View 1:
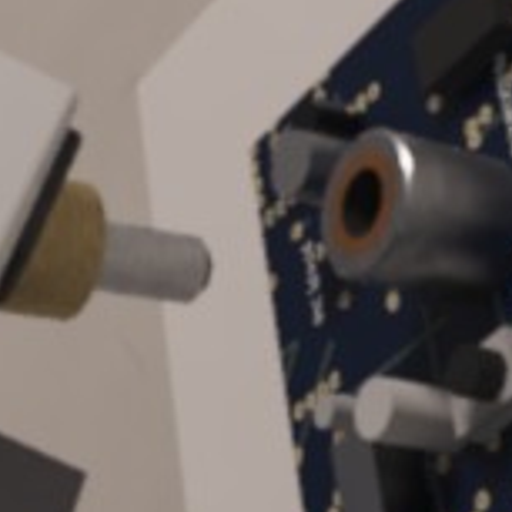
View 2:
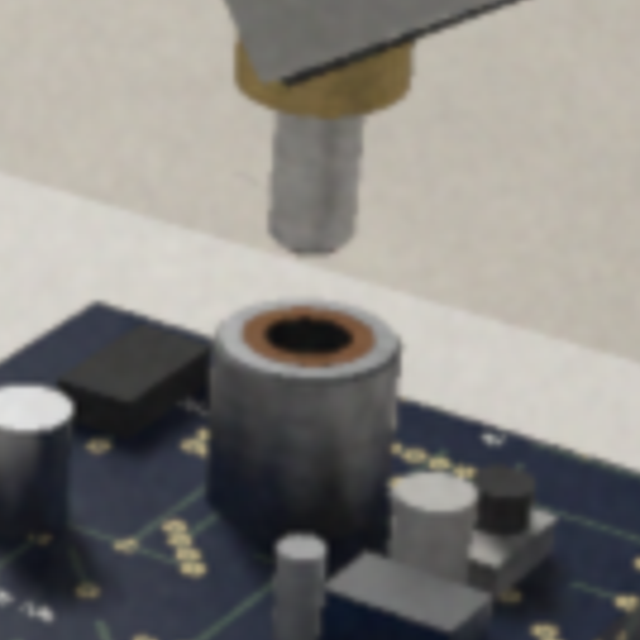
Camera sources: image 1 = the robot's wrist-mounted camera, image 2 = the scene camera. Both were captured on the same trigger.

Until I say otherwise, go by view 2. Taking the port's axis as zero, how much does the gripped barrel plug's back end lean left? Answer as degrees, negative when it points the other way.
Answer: 0
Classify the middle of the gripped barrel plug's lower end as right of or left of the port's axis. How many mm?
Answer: Left, 0.3 mm
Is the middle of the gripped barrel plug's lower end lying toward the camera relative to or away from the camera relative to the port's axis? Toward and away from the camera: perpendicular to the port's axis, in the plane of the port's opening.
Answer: Toward
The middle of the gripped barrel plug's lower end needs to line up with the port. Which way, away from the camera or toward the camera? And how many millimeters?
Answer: Away, 9.1 mm
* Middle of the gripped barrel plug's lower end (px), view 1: (200, 271)
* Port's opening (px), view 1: (362, 202)
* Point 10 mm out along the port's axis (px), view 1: (258, 177)
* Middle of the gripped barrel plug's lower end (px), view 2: (310, 242)
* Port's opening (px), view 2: (308, 336)
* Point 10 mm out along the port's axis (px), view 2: (319, 197)
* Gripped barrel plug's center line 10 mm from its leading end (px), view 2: (321, 94)
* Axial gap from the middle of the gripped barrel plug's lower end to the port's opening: 11.0 mm
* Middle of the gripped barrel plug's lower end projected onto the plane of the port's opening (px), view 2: (298, 399)
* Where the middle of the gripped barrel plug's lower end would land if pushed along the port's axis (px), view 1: (314, 295)
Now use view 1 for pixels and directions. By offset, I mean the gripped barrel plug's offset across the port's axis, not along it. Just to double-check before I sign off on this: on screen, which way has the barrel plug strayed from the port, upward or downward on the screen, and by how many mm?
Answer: Downward, 8.3 mm
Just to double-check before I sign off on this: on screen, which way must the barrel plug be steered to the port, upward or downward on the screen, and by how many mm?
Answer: Upward, 8.3 mm
